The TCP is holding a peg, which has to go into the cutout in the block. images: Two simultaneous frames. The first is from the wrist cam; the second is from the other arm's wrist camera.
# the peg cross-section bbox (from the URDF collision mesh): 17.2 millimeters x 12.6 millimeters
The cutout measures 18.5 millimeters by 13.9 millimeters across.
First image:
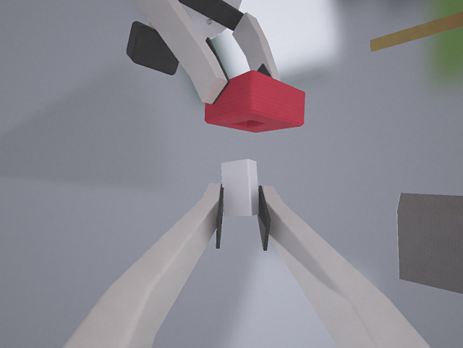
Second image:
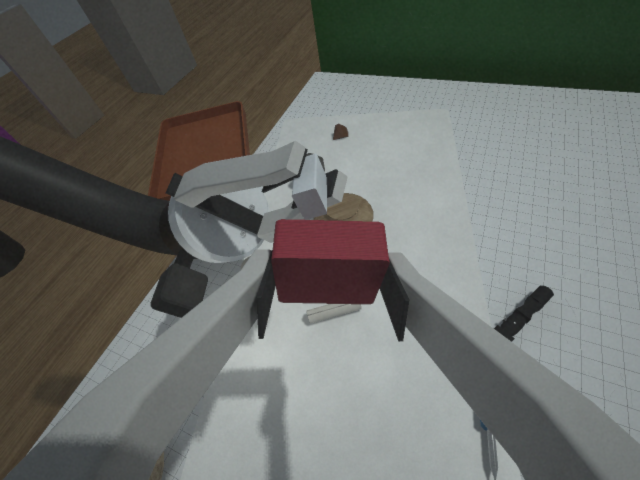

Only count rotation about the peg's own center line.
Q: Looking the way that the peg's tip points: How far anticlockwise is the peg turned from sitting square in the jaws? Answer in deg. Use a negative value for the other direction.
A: 28.7
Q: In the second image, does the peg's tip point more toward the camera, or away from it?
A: Toward
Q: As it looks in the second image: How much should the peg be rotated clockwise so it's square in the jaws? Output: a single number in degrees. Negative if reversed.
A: -28.7
